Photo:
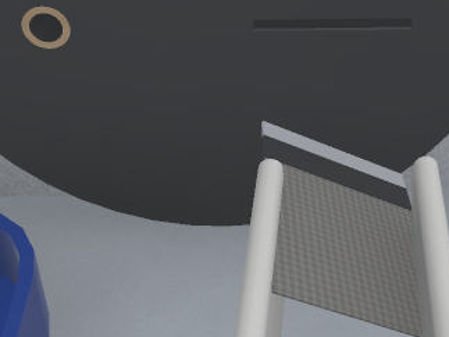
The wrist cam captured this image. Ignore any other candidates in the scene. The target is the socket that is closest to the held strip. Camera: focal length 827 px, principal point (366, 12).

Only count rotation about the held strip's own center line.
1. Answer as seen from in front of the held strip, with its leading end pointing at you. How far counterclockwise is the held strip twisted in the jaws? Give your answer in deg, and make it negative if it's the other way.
30

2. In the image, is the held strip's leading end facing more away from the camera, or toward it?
away

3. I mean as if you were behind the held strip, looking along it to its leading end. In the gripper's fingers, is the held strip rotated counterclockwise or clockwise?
clockwise

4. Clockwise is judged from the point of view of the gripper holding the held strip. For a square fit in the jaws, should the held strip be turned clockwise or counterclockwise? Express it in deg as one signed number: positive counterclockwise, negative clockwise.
30

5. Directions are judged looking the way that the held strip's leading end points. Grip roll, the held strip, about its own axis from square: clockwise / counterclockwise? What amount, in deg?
30 degrees clockwise
